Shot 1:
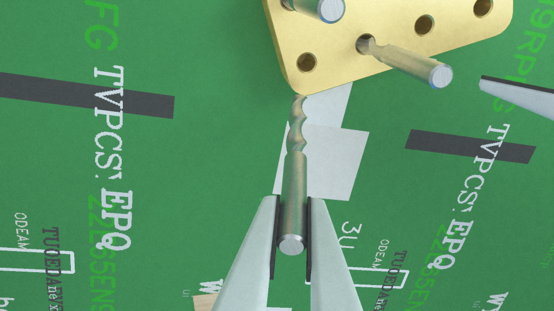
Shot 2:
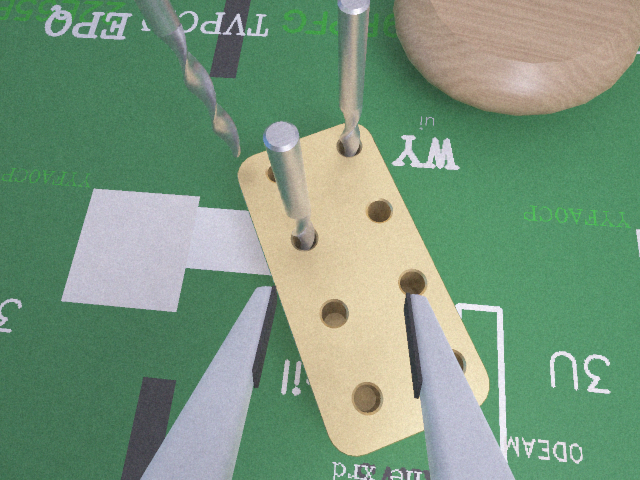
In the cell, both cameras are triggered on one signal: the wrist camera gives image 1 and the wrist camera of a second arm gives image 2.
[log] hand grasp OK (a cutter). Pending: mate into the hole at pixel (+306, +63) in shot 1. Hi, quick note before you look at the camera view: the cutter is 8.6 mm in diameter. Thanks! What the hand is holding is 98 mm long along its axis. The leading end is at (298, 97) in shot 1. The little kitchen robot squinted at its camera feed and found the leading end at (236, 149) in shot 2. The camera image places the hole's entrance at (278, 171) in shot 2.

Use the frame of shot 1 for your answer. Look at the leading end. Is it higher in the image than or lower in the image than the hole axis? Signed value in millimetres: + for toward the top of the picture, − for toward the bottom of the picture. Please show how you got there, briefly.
Leading end at (298, 97), hole at (306, 63)
Gap along the axis ≈ 10.5 mm
Pushed straight in, it lands at (295, 92)
Its miss has a component of 28.9 px toward the bottom of the picture
Scale that way ≈ 1.92 px/mm
Offset = 28.9 / 1.92 = 15.1 mm
Answer: -15.1
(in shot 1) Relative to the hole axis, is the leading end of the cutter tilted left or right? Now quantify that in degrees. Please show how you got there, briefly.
Leading end at (298, 97)
50 mm back along its center line: (296, 153)
If it were straight, that would be at (323, 134)
The difference has a component of 25.4 px left
At about 2.56 px/mm, that's 25.4 / 2.56 = 9.9 mm
Its rear end leans asin(9.9 / 50) = 11° that way, so its leading end points right
Answer: Right, 11 deg
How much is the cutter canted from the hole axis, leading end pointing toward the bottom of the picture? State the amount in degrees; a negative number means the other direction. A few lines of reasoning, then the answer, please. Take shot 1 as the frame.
Leading end at (298, 97)
50 mm back along its center line: (296, 153)
If it were straight, that would be at (323, 134)
The difference has a component of 18.6 px toward the bottom of the picture
At about 2.39 px/mm, that's 18.6 / 2.39 = 7.8 mm
Its rear end leans asin(7.8 / 50) = 9° that way, so its leading end points toward the top of the picture
Answer: -9
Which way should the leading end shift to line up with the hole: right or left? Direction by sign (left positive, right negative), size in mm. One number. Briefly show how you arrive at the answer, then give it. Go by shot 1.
Leading end at (298, 97), hole at (306, 63)
Gap along the axis ≈ 10.5 mm
Pushed straight in, it lands at (295, 92)
Its miss has a component of 10.9 px left
Scale that way ≈ 1.9 px/mm
Offset = 10.9 / 1.9 = 5.7 mm
Answer: -5.7
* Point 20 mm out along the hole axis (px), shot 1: (315, 71)
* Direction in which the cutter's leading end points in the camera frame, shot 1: [0.07, -0.56, 0.83]
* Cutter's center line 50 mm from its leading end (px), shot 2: (174, 40)
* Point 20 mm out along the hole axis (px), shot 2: (271, 145)
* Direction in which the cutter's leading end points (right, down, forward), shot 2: [0.22, 0.49, 0.84]
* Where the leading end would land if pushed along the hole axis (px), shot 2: (241, 162)
